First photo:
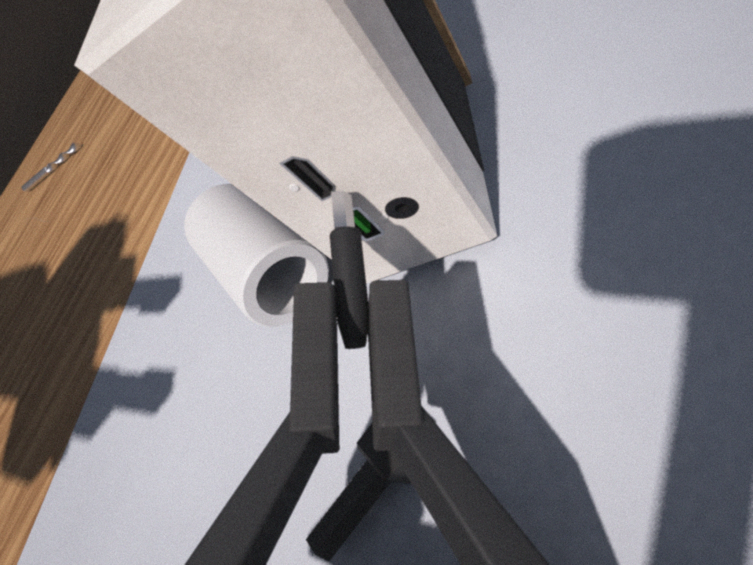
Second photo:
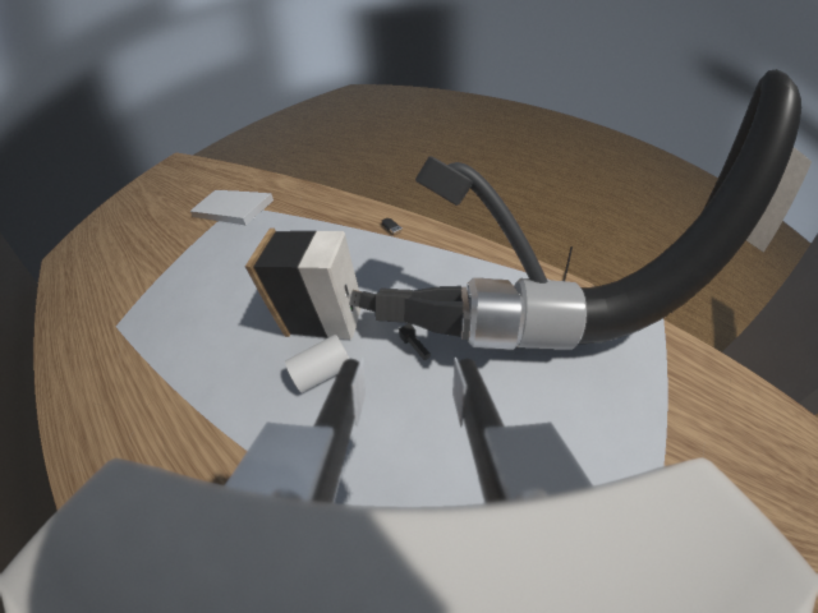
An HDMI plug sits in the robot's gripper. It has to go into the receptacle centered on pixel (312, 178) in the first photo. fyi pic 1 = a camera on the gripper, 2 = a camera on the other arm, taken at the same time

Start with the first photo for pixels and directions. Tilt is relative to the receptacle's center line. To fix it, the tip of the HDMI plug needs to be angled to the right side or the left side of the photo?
It needs to be angled to the right side.
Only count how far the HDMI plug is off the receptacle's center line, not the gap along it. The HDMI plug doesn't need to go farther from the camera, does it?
No, it doesn't.
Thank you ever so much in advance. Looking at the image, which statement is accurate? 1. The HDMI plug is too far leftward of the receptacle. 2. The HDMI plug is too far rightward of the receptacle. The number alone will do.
2
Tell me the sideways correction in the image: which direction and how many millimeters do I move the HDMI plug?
Left, 6.7 mm
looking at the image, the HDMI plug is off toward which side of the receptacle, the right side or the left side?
the right side
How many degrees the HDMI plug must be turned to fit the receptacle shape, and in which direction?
33° counterclockwise
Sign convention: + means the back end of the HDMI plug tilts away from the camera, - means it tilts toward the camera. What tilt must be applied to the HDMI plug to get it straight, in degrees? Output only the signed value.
-13
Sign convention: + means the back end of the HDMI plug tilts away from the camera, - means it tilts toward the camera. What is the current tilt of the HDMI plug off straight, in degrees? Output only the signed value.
+13
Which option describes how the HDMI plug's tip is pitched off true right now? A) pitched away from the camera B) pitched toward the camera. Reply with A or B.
B
